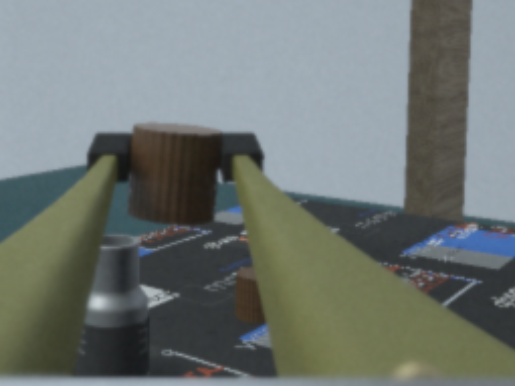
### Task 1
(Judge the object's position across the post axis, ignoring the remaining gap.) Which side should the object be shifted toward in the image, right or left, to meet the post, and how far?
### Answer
Left, 13.4 mm

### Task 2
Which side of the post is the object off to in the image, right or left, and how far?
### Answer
Right, 13.4 mm

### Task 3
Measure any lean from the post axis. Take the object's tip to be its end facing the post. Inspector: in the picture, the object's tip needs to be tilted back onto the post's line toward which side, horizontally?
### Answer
Right

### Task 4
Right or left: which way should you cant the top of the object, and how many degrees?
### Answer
Left, 4 degrees

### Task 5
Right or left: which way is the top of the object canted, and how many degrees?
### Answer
Right, 4 degrees

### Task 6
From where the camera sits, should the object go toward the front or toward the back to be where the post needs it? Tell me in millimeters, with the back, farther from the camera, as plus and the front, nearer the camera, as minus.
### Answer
+9.3 mm
